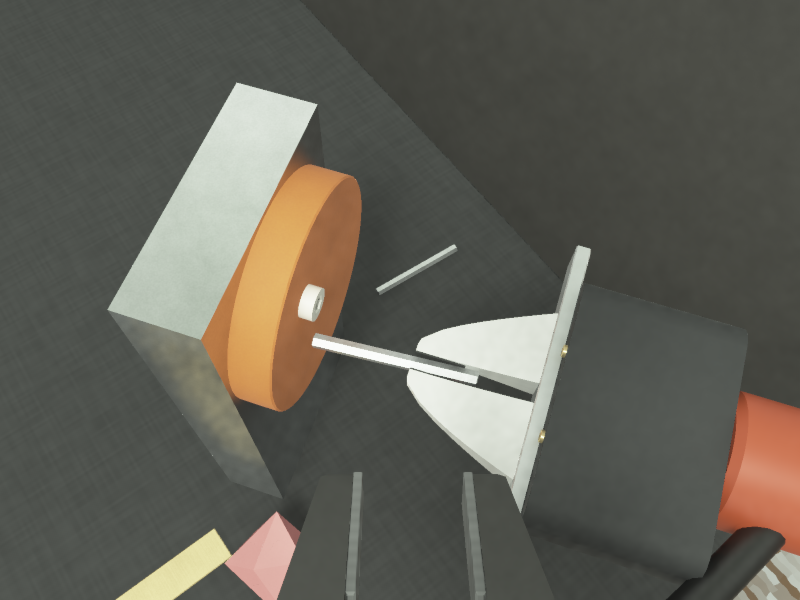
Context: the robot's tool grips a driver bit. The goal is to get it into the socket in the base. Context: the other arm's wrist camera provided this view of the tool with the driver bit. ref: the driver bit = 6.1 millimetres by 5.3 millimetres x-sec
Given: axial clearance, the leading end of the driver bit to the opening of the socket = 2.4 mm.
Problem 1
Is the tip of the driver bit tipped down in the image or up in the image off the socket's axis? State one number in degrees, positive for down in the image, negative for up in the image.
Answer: 4

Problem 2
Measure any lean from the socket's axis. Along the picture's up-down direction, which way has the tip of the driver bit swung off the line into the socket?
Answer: Downward

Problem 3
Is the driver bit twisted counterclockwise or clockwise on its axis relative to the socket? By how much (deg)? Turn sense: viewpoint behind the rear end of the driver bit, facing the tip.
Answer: Unclear from this view: probably between 10 degrees clockwise and 21 degrees counterclockwise. I'd look again from closer, or from another side.

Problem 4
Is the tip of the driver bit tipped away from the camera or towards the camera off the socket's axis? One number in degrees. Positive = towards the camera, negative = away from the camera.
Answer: 1

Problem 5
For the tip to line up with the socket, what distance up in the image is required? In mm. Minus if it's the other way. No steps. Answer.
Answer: 14.1

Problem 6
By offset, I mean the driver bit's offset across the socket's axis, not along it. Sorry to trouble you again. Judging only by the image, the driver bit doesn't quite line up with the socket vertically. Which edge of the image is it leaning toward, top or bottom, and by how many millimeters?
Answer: Bottom, 14.1 mm

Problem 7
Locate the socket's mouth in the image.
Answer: [318, 304]

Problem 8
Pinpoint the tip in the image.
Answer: [313, 340]

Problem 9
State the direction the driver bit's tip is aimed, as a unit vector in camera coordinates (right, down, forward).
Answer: [-0.97, -0.22, 0.10]

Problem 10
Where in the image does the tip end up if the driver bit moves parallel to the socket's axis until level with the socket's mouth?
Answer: [307, 338]

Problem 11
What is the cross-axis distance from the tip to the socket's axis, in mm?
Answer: 14.1 mm
